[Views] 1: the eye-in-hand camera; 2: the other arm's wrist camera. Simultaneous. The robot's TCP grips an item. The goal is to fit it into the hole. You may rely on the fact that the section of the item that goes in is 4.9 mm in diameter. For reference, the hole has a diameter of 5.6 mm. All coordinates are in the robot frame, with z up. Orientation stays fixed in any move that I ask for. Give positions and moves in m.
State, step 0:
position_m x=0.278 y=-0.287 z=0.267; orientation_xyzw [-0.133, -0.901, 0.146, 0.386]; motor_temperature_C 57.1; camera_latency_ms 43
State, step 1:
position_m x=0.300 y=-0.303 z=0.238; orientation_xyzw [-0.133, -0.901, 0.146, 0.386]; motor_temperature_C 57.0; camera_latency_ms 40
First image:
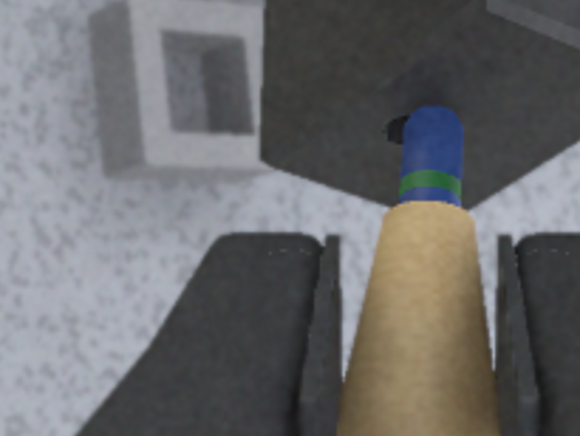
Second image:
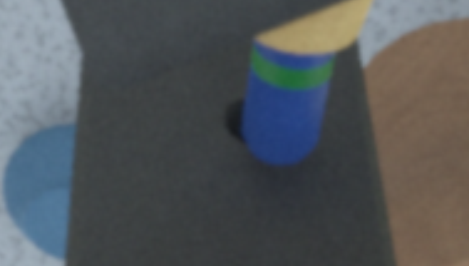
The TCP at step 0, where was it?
x=0.278 y=-0.287 z=0.267
